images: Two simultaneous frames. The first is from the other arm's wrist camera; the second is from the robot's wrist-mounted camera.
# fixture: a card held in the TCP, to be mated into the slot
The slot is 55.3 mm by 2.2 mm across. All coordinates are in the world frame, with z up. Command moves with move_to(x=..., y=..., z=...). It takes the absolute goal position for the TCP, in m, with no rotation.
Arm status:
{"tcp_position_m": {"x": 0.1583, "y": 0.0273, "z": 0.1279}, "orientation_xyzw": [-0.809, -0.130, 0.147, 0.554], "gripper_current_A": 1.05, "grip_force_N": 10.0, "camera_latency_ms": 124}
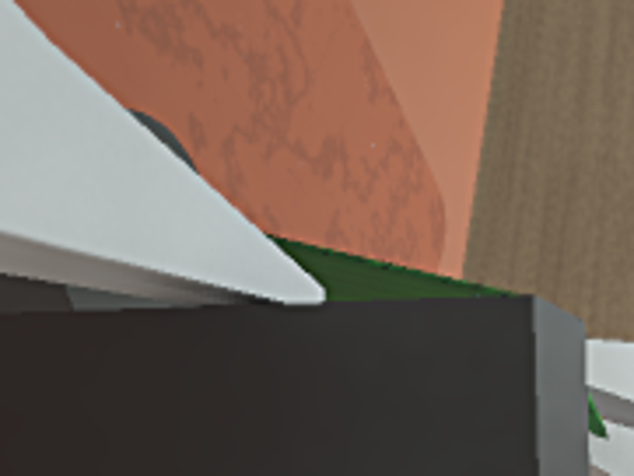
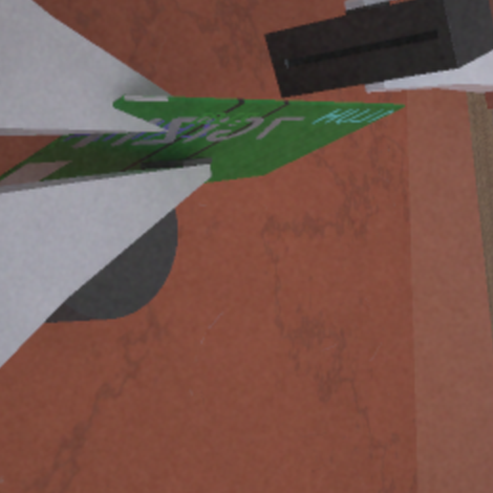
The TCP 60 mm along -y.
move_to(x=0.1583, y=-0.0327, z=0.1279)
